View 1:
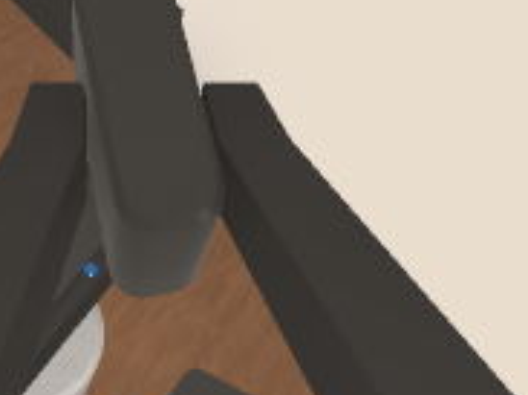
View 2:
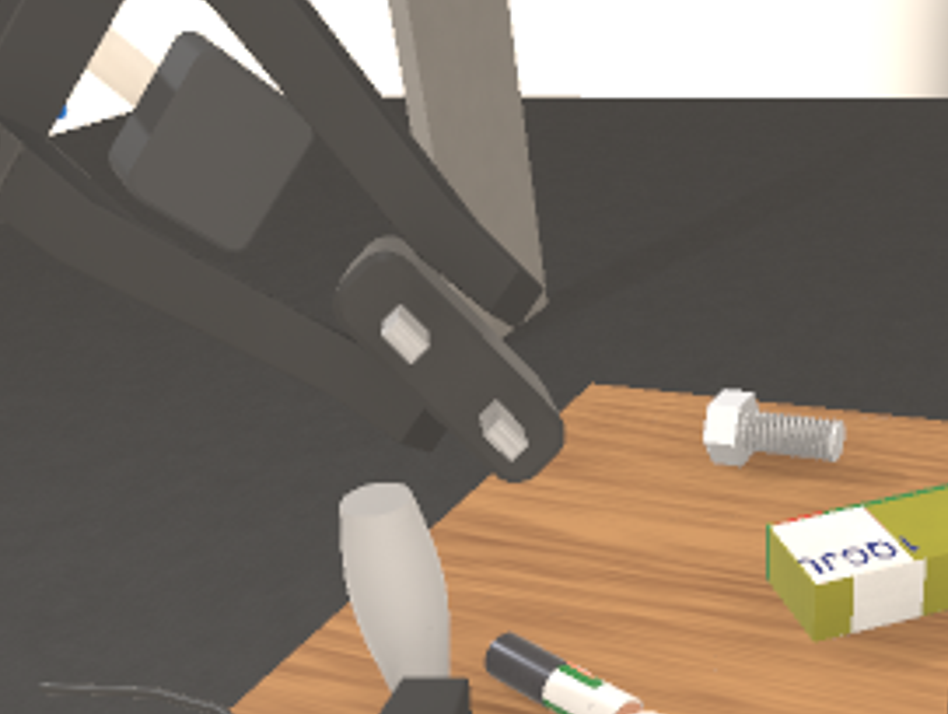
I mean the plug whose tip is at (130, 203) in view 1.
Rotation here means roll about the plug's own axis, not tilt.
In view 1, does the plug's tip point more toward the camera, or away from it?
Away

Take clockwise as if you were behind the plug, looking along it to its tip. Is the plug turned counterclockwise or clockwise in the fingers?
Counterclockwise

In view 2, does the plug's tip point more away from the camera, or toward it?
Toward

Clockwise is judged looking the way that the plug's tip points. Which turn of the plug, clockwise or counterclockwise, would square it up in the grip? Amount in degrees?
Clockwise, 10°
